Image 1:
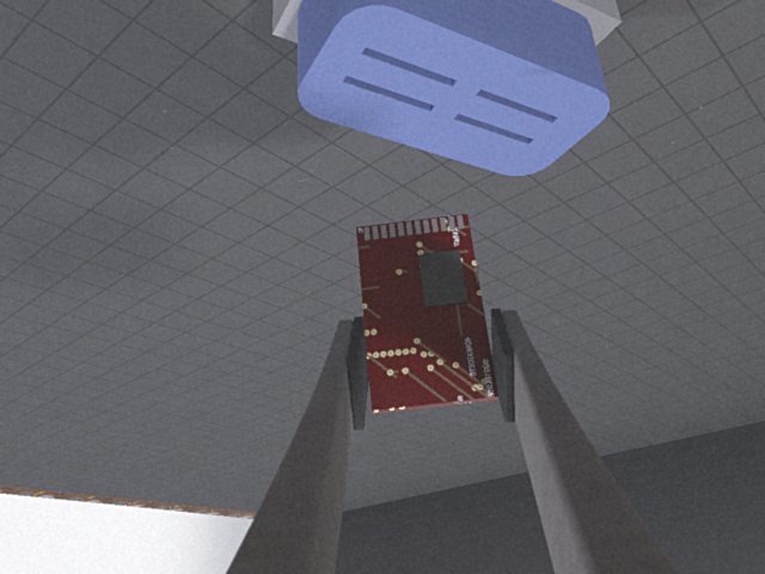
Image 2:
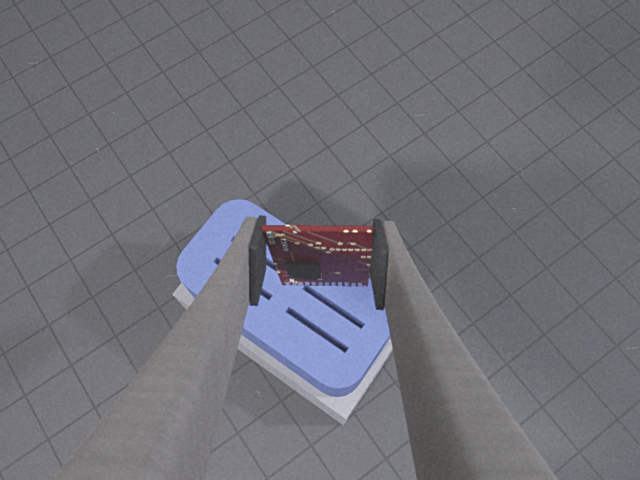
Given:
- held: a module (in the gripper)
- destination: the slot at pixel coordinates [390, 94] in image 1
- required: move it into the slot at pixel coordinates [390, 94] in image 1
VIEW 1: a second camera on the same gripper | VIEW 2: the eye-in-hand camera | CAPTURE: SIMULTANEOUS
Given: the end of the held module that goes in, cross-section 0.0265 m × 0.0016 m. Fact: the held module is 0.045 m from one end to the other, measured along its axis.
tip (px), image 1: (411, 221)
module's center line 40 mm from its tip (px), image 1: (432, 382)
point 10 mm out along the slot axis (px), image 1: (392, 124)
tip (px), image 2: (324, 283)
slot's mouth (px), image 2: (333, 306)
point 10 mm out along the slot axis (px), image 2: (333, 299)
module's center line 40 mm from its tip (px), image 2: (318, 236)
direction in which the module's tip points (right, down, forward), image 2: [0.05, 0.36, 0.93]
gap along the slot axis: 43.1 mm
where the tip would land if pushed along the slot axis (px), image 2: (325, 316)
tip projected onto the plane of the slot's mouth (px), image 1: (399, 82)
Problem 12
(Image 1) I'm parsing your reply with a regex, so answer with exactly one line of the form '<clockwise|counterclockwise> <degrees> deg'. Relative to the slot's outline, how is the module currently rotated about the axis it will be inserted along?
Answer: counterclockwise 33 deg
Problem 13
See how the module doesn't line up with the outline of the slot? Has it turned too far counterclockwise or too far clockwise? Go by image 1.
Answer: counterclockwise
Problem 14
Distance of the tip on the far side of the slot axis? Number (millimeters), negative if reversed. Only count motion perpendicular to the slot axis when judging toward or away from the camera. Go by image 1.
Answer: -4.3
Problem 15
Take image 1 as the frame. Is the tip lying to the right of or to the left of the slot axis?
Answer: right
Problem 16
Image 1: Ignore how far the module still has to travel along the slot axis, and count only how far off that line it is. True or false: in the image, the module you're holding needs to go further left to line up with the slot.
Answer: True
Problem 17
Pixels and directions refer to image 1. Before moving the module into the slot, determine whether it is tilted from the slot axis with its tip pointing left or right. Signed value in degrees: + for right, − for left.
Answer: -2
